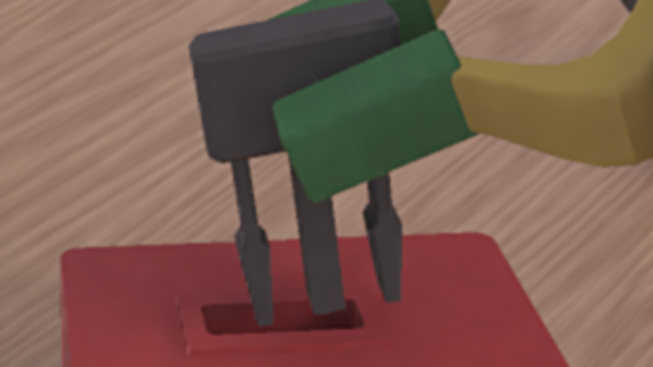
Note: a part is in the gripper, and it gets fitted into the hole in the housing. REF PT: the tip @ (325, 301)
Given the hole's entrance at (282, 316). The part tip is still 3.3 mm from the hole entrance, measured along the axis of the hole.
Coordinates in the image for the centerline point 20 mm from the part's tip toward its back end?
(310, 184)

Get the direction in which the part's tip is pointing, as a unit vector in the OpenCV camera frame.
[0.19, 0.84, 0.51]

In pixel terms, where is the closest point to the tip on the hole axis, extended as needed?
(284, 299)

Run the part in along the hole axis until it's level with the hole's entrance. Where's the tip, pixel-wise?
(323, 318)

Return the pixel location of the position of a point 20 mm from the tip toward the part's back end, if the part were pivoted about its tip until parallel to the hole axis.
(341, 189)

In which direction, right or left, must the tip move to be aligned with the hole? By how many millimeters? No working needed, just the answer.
6.3 mm left

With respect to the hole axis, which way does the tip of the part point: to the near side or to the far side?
near side

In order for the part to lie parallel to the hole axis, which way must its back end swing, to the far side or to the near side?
near side

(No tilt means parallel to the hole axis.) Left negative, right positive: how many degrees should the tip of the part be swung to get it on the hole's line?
-13°

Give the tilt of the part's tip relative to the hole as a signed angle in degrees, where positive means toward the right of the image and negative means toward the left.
+13°

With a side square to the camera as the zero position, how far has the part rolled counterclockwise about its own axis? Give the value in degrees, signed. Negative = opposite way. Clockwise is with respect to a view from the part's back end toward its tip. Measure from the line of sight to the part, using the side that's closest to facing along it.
6

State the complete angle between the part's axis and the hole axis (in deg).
13
